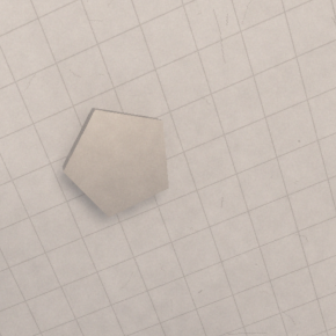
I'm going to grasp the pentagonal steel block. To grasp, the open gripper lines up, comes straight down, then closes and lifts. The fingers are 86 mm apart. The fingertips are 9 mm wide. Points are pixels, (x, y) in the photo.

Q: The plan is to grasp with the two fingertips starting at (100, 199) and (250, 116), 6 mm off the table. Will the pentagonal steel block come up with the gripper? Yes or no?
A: No
